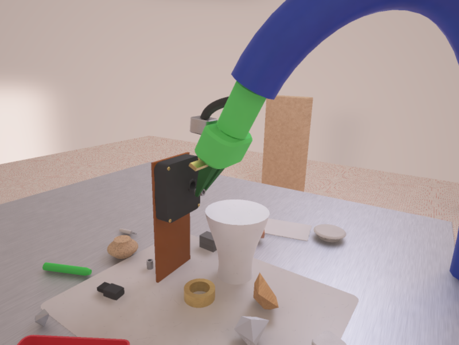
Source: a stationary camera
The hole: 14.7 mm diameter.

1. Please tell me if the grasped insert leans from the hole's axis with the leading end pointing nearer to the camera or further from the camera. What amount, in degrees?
Unclear from this view: probably between 5° nearer and 35° further. I'd look again from closer, or from another side.
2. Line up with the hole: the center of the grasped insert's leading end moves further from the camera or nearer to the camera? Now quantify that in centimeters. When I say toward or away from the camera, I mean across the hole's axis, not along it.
Unclear from this view: somewhere between 1.30 cm nearer and 0.00 cm. I'd look again from closer, or from another side.
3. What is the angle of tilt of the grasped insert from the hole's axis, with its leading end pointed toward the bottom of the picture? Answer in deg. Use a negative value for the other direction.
9
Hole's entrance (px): (192, 185)
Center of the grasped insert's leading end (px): (196, 191)
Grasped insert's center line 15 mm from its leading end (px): (203, 192)
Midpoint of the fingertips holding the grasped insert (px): (199, 195)
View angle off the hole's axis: 56°
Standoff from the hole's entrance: 0.74 cm
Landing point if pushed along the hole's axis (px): (192, 191)
